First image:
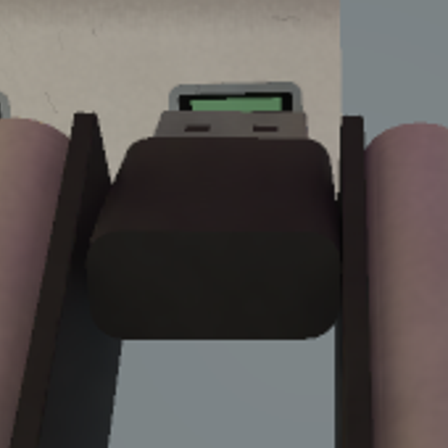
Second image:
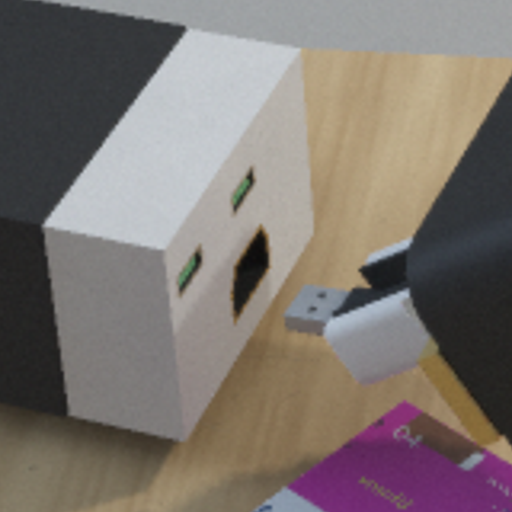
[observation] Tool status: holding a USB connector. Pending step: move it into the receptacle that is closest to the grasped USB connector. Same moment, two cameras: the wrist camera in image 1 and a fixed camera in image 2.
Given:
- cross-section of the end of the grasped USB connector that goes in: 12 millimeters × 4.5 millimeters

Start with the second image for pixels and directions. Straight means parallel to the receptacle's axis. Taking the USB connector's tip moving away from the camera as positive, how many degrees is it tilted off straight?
4.6°

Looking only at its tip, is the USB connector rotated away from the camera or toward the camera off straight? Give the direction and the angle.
Away from the camera, 4.6°

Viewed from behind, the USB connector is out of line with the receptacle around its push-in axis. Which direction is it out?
Clockwise

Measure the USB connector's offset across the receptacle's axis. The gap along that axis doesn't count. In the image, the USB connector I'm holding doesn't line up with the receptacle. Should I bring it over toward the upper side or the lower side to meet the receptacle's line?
upper
